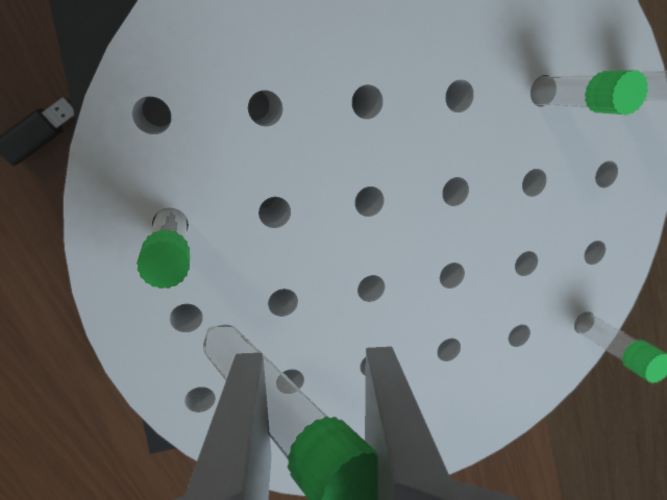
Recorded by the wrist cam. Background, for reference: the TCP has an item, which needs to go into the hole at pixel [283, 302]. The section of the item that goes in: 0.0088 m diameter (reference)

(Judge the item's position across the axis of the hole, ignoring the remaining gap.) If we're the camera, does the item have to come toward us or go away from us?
away from us
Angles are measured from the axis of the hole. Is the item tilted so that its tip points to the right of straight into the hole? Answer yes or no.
no
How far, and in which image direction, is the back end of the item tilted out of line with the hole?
17° to the right
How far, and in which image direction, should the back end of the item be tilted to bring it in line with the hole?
17° to the left
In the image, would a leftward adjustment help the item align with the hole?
No
